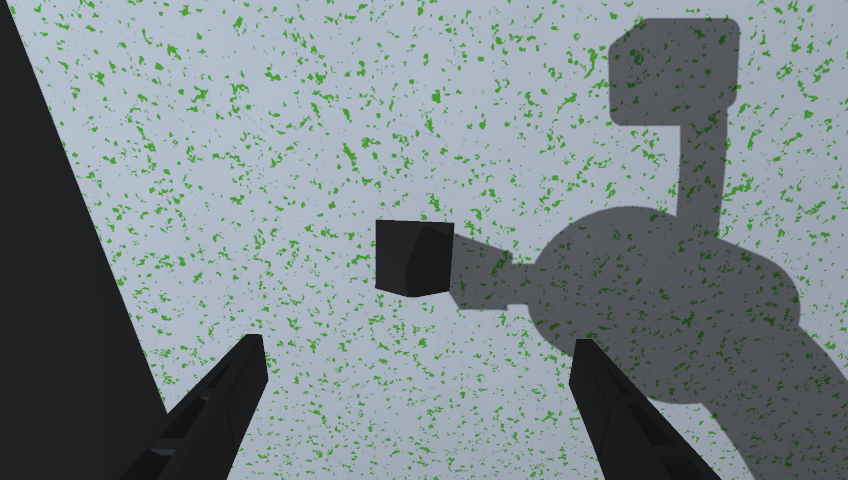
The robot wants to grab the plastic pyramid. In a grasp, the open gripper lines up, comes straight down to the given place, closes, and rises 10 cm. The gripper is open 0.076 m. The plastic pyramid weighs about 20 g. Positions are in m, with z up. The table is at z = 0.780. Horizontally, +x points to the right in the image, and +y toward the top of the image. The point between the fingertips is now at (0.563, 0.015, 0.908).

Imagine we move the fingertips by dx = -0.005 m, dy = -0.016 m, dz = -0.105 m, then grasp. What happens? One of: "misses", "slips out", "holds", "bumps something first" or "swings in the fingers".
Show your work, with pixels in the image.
Open fingertips: (328, 241) and (493, 244)
Their height above the table: 0.023 m
Way in: clear.
Between the pads: nothing. They close 0.002 m to the side of it.
Answer: misses

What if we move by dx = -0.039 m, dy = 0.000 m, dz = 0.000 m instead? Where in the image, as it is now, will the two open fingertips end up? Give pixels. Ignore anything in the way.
(110, 356) and (416, 360)

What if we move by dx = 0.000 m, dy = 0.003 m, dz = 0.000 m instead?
(264, 348) and (573, 353)

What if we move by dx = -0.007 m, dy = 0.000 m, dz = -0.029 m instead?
(272, 297) and (523, 301)
